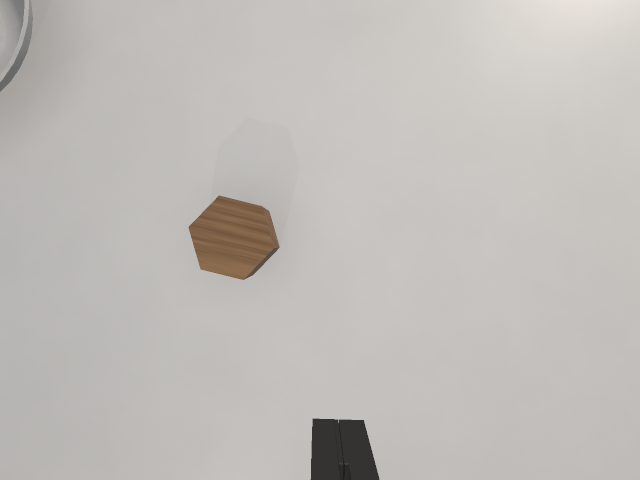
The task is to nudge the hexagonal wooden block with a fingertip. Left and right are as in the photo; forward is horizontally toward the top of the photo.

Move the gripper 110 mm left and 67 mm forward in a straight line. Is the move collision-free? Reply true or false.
true
